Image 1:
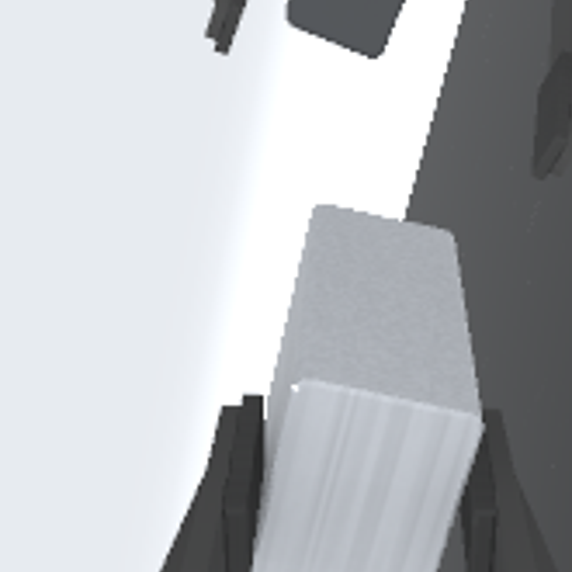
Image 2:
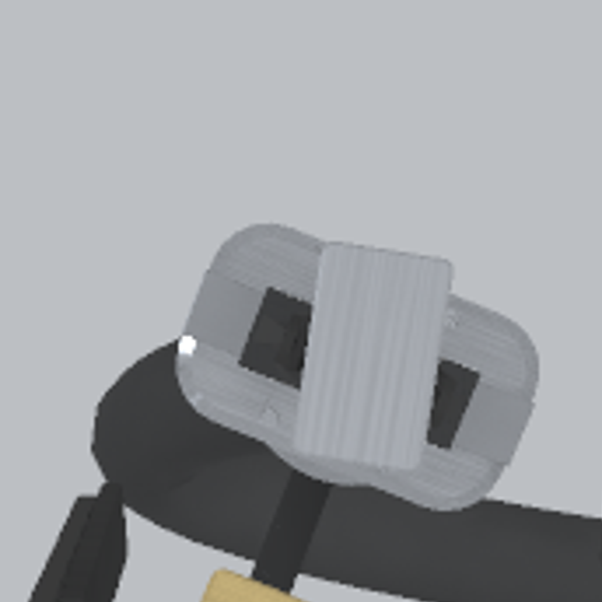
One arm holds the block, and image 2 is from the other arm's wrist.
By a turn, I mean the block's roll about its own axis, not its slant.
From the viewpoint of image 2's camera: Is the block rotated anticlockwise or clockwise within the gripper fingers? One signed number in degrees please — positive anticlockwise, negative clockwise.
13

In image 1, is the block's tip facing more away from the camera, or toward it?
Away

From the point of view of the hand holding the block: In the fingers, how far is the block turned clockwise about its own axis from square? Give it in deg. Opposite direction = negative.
13

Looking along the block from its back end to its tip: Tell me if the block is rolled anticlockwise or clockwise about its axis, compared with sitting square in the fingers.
Clockwise
